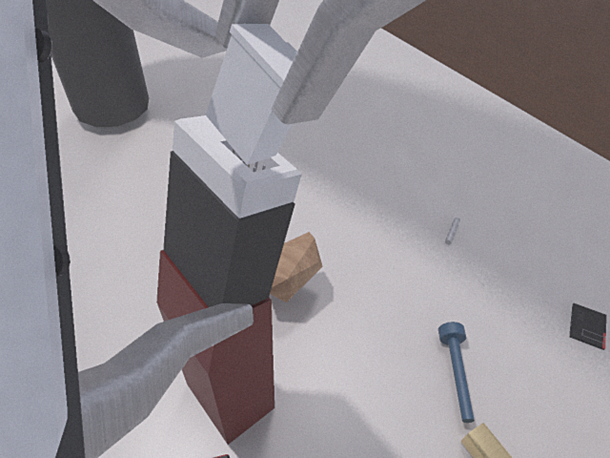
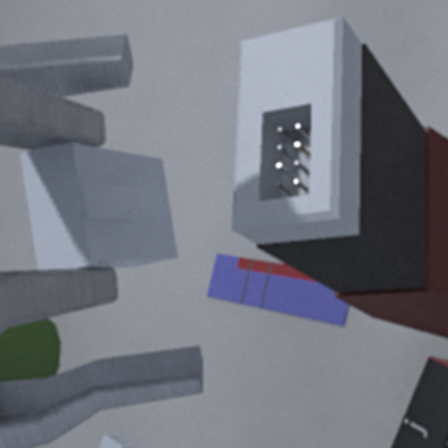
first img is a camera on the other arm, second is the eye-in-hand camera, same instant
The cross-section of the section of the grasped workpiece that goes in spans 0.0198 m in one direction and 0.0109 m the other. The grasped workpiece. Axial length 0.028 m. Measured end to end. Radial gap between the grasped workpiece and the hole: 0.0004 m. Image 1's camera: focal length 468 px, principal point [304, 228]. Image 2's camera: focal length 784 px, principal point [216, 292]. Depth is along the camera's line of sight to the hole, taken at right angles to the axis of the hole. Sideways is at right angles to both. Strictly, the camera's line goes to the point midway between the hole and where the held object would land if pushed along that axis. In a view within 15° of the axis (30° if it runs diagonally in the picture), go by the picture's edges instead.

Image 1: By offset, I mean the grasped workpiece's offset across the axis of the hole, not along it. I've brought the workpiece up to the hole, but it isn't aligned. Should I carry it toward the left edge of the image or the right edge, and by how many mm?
The right edge, 4 mm

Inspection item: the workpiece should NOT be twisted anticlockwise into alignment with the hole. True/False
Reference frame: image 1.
True

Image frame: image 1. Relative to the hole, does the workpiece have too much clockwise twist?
No.

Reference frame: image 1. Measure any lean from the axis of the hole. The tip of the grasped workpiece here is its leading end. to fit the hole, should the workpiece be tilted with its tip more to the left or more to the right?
right

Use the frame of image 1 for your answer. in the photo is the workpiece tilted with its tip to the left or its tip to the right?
left

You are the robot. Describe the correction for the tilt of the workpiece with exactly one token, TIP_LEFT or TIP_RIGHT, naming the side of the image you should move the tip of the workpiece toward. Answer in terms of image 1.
TIP_RIGHT

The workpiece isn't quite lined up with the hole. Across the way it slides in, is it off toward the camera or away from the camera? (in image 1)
toward

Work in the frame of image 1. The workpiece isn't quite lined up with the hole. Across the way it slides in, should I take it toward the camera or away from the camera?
away

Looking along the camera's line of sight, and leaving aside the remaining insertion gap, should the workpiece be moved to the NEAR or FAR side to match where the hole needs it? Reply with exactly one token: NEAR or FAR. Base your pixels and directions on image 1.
FAR

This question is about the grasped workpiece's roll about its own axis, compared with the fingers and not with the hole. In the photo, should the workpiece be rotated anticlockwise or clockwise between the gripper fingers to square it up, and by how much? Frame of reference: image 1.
It should be rotated 5.6° clockwise between the fingers.

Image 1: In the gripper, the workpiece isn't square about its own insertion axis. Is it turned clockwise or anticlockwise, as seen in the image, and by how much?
anticlockwise, 5.6°

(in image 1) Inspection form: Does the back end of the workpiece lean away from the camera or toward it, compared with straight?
The back end leans 11.1° toward the camera.
